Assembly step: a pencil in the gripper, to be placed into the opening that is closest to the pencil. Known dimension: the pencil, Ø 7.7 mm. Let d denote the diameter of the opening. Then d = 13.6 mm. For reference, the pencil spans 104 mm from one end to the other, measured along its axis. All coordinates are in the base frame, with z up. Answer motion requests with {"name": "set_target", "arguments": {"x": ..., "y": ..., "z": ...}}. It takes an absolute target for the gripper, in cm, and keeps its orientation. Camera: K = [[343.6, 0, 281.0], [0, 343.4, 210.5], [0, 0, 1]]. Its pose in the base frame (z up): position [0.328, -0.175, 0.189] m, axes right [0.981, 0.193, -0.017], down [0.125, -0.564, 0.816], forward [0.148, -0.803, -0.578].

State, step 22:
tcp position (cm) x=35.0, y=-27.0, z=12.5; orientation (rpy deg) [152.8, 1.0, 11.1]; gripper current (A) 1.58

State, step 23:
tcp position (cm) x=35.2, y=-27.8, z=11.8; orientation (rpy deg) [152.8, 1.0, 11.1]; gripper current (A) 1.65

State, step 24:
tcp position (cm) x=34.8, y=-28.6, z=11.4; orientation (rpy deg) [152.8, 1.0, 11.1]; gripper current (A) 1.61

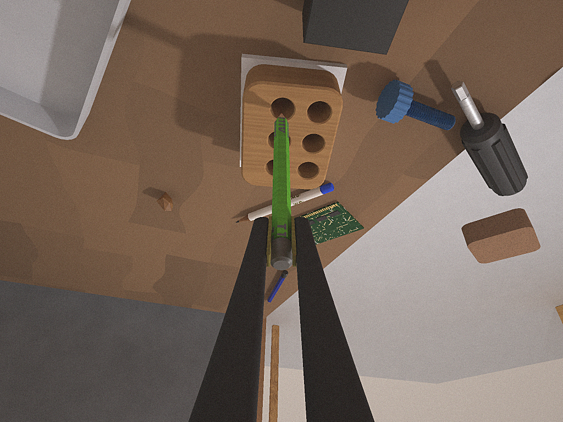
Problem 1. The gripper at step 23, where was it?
x=35.2, y=-27.8, z=11.8

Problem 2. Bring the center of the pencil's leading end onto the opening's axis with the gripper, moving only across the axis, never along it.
{"name": "set_target", "arguments": {"x": 34.8, "y": -28.5, "z": 11.4}}

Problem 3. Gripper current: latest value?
1.61 A

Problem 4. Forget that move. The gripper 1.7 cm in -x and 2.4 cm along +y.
{"name": "set_target", "arguments": {"x": 33.1, "y": -26.2, "z": 11.4}}
